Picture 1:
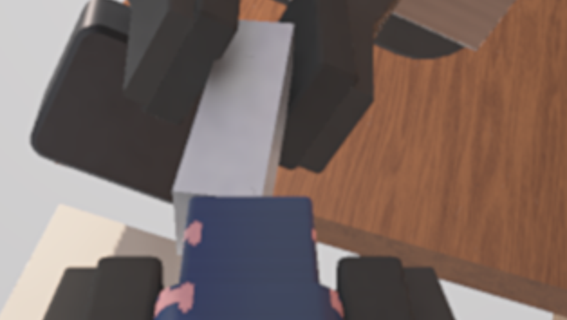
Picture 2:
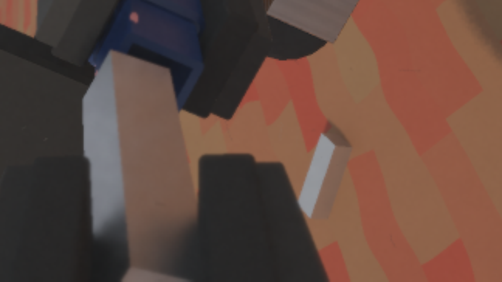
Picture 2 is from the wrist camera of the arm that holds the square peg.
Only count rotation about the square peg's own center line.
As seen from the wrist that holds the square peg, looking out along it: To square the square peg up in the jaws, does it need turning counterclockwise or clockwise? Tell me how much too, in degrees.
Counterclockwise, 27°
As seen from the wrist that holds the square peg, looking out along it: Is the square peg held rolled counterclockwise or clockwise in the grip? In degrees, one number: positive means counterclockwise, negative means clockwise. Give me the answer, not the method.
-27
